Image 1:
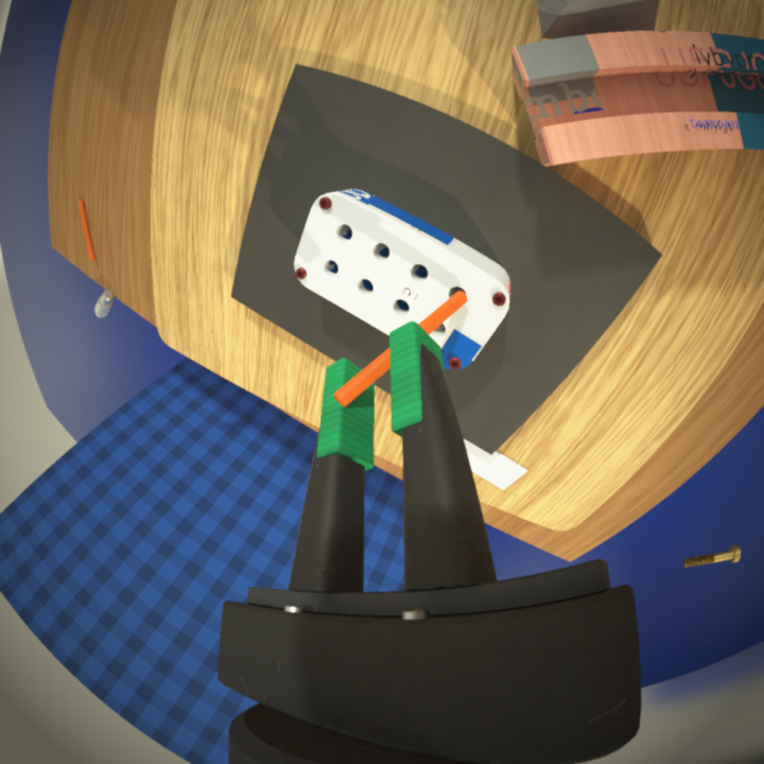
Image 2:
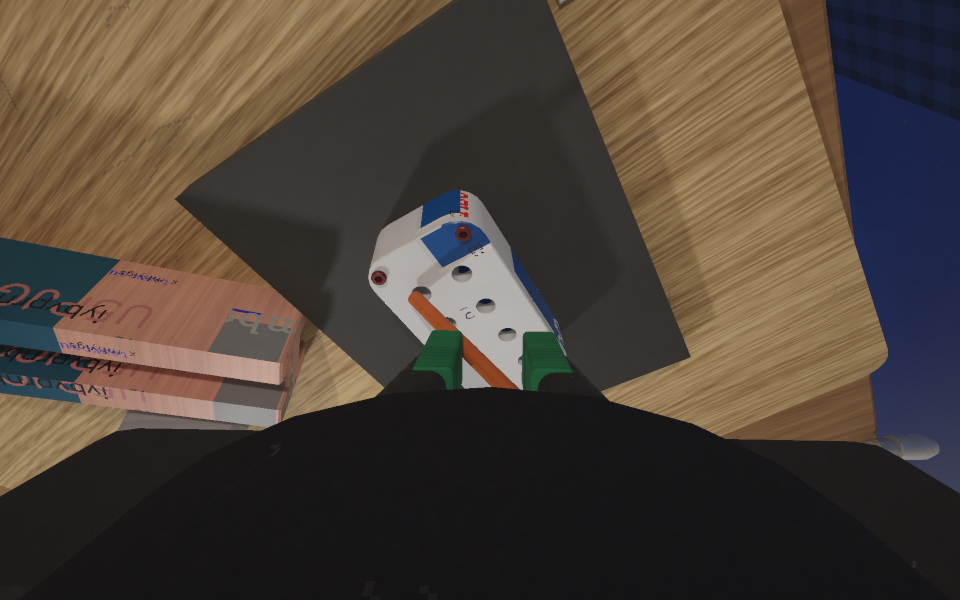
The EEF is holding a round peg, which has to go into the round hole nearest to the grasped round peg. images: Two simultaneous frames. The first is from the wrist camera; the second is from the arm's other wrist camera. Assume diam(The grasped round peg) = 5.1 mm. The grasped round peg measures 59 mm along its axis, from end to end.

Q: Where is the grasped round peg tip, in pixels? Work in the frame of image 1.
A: [462, 296]
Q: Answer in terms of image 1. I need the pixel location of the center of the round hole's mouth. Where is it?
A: [457, 295]
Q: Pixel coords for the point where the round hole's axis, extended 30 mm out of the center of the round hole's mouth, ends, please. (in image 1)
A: [441, 328]
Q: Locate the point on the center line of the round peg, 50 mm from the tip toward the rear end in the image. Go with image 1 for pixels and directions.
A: [360, 382]
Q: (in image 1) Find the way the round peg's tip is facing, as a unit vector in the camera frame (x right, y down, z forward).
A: [0.72, -0.60, 0.34]
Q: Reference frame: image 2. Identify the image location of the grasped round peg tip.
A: [413, 296]
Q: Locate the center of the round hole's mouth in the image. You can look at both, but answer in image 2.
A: [421, 294]
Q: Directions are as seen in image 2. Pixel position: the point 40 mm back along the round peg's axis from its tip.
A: [484, 367]
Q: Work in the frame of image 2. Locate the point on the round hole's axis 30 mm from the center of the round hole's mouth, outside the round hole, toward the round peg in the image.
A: [415, 357]
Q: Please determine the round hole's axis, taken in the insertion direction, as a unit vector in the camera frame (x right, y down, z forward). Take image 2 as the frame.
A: [-0.05, -0.63, 0.77]
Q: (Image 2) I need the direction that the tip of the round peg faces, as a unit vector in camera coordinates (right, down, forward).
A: [-0.60, -0.51, 0.61]
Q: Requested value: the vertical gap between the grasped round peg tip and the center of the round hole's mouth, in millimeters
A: 2.2 mm
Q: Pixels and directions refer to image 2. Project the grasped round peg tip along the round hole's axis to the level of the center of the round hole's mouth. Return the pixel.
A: [414, 292]
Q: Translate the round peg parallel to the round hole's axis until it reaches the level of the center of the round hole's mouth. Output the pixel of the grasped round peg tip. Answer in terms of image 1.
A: [463, 294]
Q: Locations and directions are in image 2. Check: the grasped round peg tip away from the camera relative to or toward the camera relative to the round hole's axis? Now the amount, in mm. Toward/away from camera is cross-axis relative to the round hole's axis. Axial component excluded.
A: toward, 0.3 mm
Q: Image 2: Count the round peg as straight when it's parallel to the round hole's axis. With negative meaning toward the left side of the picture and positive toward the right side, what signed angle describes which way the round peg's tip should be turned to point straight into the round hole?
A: +34°
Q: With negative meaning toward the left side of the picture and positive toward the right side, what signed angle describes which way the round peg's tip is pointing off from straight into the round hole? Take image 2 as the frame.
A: -34°
